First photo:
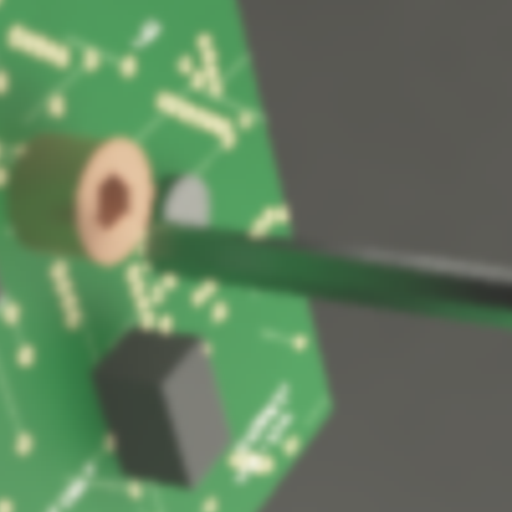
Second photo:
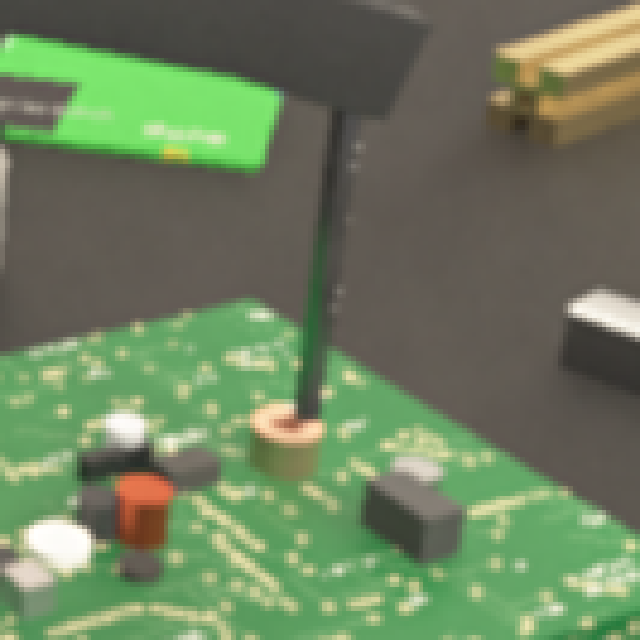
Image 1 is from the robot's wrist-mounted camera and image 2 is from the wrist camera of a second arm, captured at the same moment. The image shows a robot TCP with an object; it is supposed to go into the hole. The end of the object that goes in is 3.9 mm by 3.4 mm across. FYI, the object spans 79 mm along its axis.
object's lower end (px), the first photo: (155, 246)
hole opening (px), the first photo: (115, 201)
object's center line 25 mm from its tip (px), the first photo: (485, 295)
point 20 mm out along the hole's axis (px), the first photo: (376, 238)
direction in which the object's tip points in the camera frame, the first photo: [-0.94, -0.12, 0.32]
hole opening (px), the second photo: (287, 423)
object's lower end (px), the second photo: (306, 417)
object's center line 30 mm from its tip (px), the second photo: (335, 191)
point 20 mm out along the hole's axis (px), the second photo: (306, 277)
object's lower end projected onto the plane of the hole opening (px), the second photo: (303, 435)
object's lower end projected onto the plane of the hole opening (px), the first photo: (124, 242)

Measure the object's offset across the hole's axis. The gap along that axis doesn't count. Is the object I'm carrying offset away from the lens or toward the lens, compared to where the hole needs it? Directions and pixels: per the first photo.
It's offset away from the lens.

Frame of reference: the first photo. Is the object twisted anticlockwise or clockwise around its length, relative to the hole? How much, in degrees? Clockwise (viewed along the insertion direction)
Unclear from this view: probably between 20° clockwise and 14° anticlockwise. I'd look again from closer, or from another side.

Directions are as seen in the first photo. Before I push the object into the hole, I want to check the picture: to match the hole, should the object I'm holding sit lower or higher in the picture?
higher

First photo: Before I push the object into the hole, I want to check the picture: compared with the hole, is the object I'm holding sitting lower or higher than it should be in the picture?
lower
